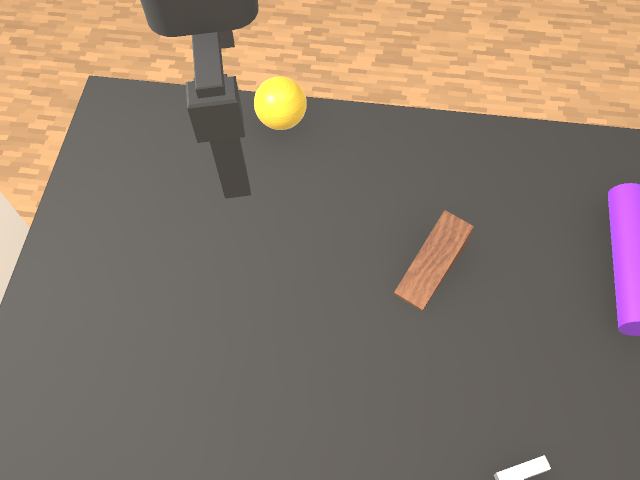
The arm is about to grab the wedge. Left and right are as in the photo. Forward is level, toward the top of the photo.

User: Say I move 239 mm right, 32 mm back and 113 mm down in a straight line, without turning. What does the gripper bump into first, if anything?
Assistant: Nothing
